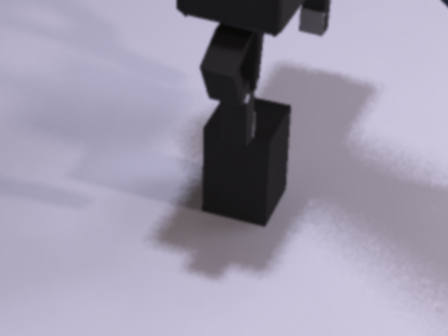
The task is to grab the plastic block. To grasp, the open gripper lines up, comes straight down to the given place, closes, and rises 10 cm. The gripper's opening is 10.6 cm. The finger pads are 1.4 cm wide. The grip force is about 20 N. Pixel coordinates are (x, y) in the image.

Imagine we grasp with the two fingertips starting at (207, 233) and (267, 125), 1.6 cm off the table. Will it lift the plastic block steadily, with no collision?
Yes
